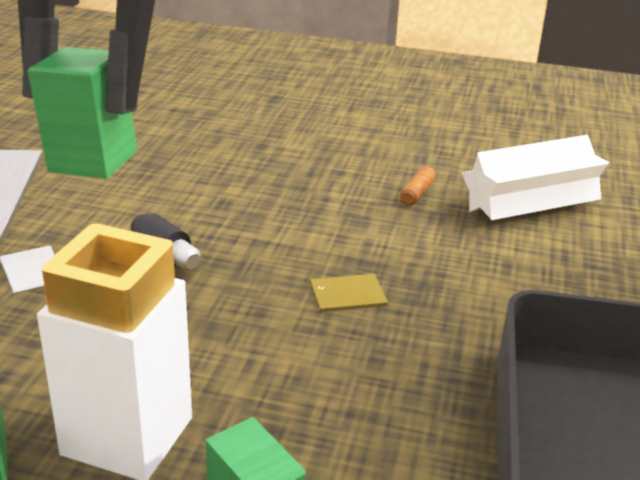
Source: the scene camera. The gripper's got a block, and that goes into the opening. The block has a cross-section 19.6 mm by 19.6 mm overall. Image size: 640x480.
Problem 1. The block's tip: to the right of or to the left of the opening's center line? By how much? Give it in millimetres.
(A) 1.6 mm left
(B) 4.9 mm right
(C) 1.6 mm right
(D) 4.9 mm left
A
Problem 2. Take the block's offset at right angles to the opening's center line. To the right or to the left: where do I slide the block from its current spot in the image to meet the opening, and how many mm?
To the right, 1.6 mm
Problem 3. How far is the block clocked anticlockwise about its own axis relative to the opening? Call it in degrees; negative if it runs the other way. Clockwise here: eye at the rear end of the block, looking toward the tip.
+4
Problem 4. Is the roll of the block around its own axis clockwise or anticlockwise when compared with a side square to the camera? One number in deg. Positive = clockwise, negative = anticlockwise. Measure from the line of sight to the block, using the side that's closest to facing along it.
+32
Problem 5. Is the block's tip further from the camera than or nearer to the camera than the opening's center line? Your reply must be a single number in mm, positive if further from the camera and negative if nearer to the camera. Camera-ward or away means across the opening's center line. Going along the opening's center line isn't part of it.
-3.2
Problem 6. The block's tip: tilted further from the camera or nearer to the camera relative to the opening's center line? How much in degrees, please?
Nearer, 2°
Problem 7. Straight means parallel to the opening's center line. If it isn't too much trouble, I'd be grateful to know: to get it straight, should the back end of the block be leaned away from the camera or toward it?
Toward
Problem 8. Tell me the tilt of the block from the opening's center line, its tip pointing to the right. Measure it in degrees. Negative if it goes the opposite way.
+3
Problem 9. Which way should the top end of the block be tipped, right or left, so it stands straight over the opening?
It should be tipped right.
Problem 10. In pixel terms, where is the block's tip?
(93, 163)
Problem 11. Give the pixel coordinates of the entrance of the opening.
(108, 255)
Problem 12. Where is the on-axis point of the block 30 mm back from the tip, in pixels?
(77, 68)
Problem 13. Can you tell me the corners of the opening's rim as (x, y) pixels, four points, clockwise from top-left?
(64, 264), (98, 233), (151, 246), (120, 277)
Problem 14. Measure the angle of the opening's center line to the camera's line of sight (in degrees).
58°
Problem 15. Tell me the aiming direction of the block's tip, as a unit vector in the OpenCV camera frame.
[0.02, 0.86, 0.51]
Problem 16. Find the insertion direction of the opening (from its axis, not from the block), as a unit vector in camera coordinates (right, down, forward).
[-0.04, 0.85, 0.52]
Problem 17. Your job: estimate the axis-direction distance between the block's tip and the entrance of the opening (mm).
35.3 mm
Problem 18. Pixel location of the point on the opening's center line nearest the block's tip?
(98, 158)
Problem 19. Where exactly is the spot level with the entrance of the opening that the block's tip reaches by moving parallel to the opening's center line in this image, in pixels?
(104, 260)
